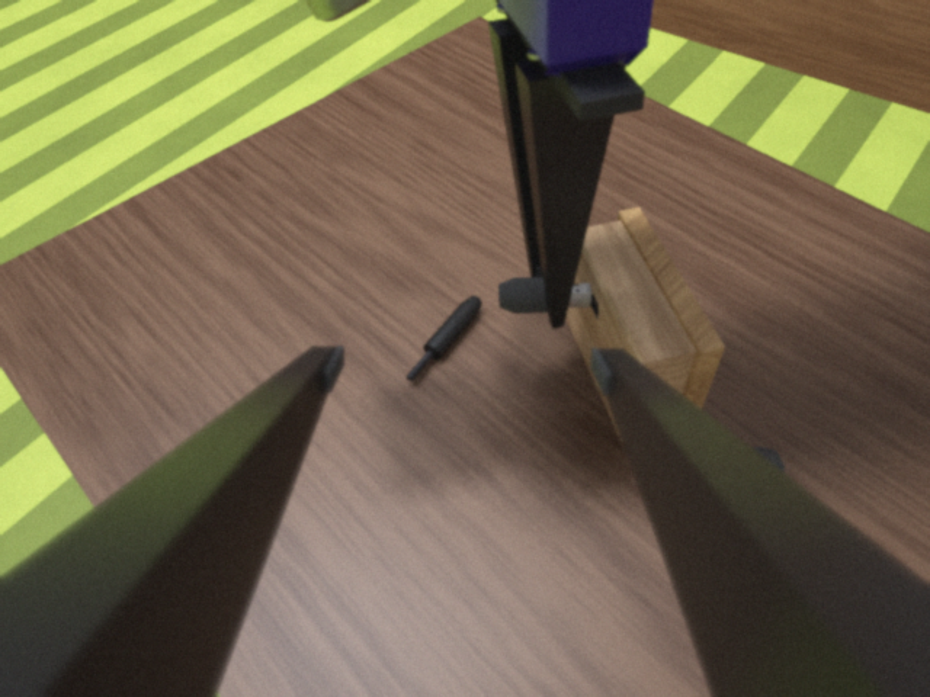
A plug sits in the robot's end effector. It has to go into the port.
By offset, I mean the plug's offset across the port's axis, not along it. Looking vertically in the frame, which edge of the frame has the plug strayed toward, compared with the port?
The top edge
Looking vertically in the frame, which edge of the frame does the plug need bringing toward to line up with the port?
The bottom edge
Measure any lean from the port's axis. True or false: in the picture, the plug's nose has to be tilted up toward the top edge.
True
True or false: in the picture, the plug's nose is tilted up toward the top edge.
False
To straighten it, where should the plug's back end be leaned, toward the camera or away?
It should be leaned toward the camera.
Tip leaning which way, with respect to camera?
Toward the camera.
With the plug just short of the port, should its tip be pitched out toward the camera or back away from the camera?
Back away from the camera
